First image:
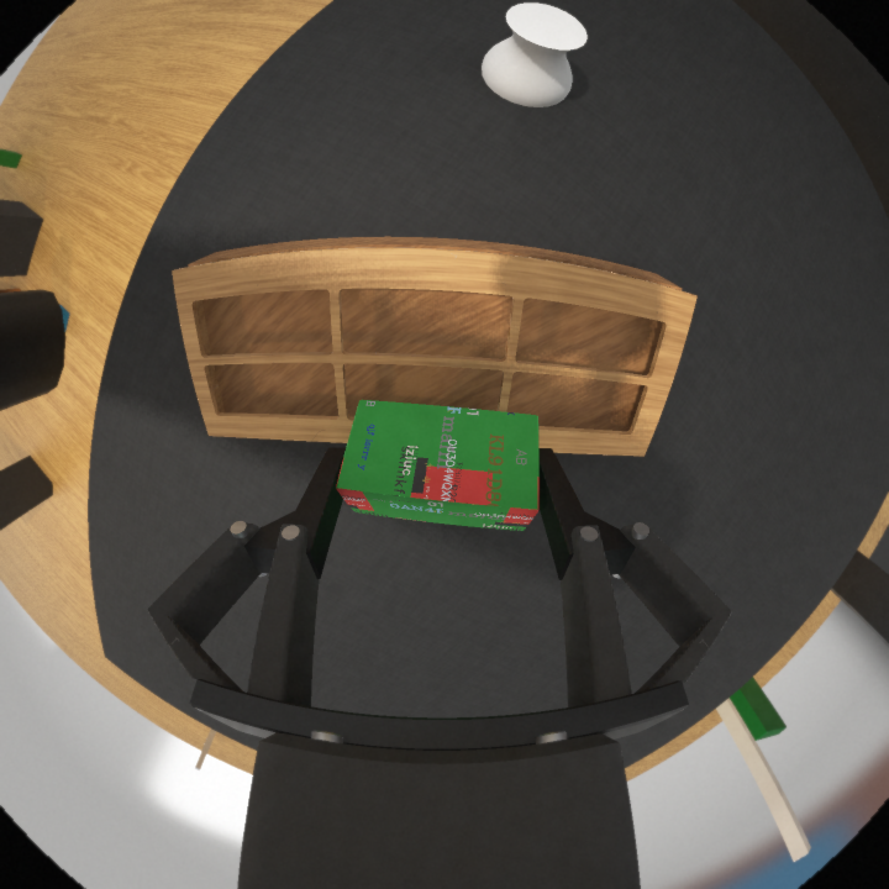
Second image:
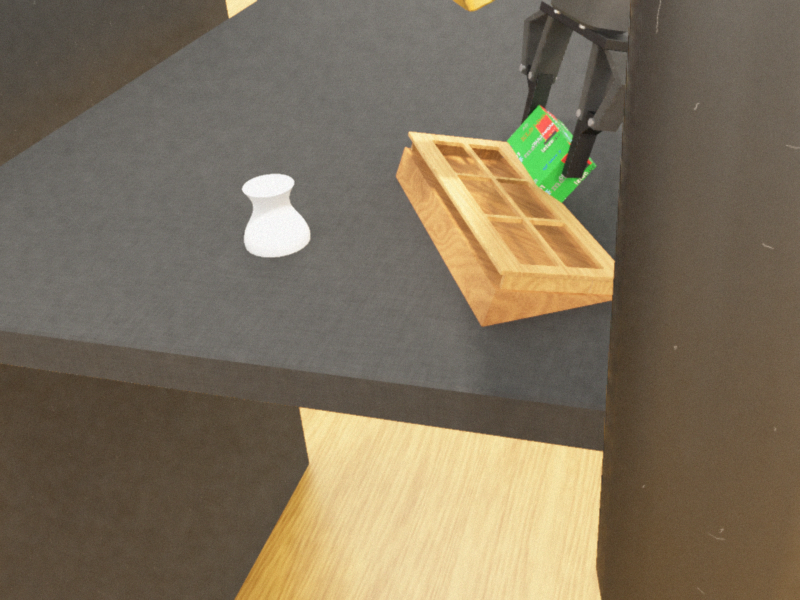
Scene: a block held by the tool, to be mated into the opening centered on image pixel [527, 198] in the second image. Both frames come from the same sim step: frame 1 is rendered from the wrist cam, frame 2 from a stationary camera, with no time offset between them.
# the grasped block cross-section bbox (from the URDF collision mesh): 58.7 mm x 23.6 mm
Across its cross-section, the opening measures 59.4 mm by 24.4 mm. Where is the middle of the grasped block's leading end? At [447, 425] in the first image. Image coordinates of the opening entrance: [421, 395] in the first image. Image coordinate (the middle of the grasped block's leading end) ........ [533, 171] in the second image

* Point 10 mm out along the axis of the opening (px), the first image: [420, 408]
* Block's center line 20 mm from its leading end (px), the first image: [440, 479]
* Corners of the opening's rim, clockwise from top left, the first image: [342, 363], [504, 370], [495, 427], [347, 420]
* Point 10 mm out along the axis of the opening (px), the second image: [531, 184]
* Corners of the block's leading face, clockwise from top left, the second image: [506, 140], [530, 157], [561, 203], [537, 186]
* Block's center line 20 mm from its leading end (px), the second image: [554, 147]
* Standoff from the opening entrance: 15.2 mm
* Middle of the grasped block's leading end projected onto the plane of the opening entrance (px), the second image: [527, 192]
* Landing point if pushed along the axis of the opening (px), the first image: [447, 404]

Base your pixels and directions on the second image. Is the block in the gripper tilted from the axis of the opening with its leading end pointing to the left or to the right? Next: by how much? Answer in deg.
Left, 27°

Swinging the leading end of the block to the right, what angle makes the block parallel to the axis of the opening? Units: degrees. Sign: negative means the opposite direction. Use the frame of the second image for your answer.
+27

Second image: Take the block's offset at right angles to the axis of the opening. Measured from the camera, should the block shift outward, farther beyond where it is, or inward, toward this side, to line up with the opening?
Inward

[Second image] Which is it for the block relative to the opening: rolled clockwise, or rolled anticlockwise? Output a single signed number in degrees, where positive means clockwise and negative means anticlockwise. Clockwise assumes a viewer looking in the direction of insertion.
-3

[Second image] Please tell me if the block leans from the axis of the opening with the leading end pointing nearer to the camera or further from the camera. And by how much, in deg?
Nearer, 8°

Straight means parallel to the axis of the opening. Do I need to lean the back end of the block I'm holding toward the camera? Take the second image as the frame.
Yes.

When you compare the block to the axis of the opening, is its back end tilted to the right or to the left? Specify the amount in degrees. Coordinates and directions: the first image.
Left, 6°

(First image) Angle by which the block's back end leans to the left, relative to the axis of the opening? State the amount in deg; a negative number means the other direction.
+6

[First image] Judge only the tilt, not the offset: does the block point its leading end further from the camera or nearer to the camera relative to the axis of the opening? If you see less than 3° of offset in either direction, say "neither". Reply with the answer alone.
Nearer

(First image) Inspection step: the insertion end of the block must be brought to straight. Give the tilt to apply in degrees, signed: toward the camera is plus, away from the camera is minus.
-28°

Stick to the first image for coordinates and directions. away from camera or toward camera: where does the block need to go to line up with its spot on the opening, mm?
toward camera, 3.5 mm
